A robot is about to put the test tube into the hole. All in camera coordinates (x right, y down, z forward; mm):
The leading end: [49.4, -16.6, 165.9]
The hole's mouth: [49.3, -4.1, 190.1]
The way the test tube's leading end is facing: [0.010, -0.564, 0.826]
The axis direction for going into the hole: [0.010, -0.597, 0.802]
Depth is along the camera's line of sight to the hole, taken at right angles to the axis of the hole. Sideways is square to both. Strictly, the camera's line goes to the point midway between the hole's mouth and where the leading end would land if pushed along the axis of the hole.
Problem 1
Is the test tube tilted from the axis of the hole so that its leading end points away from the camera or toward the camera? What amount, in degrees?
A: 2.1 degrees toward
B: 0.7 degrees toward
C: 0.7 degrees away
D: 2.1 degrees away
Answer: D

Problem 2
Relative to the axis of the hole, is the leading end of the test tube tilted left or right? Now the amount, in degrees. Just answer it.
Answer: left, 1.0 degrees

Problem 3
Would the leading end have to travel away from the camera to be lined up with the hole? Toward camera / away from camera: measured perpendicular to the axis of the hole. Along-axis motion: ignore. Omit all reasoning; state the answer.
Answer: yes

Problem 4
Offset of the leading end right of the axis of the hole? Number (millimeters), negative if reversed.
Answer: +10.9
